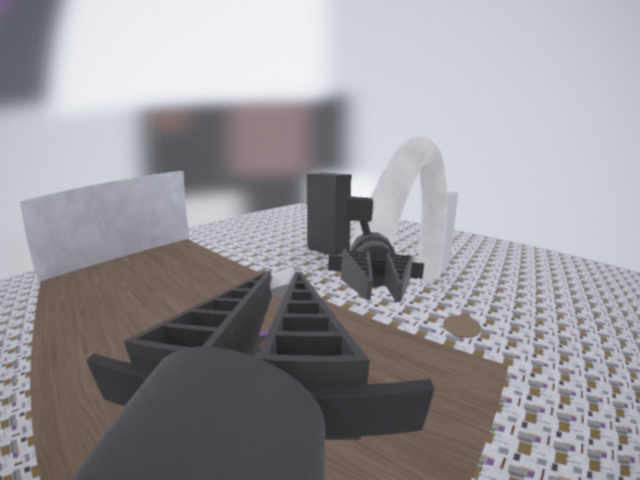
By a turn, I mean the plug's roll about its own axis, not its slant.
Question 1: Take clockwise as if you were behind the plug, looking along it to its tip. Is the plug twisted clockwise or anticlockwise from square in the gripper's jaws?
anticlockwise
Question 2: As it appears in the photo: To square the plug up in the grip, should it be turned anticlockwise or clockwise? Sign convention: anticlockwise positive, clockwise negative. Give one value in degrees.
-19
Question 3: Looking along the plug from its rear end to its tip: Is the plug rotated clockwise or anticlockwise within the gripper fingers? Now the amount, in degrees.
19° anticlockwise
